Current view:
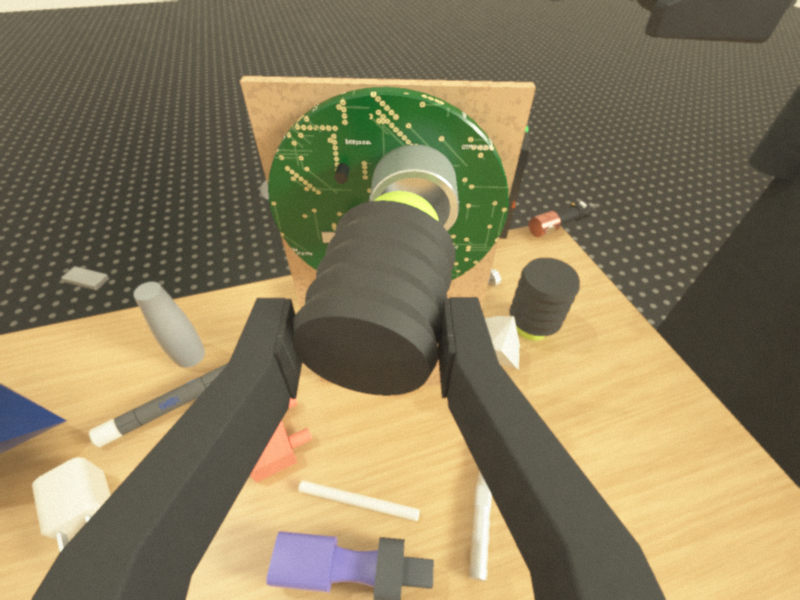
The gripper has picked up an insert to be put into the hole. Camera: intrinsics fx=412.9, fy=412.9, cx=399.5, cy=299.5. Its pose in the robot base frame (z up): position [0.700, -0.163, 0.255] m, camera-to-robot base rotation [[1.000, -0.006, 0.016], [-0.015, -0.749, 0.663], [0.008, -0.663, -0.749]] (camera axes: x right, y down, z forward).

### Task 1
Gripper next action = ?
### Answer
Tilt the insert's back end 10 degrees to the right, pivoting on its tip. Shift the insert 0.0034 m to the right and 0.0015 m further from the camera. Then push it straight in.

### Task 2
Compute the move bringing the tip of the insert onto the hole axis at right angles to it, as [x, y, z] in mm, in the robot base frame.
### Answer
[3.4, -0.2, -1.5]

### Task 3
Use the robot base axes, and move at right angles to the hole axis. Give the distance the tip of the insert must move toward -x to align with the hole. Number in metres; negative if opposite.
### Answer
-0.0034

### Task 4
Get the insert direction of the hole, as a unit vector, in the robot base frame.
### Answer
[0.05, 1.00, 0.00]
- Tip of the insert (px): (403, 220)
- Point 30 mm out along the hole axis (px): (412, 268)
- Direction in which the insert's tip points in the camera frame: [0.20, -0.75, 0.63]
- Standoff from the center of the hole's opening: 0.0079 m
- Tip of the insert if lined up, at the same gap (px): (413, 224)
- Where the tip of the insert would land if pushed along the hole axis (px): (404, 206)
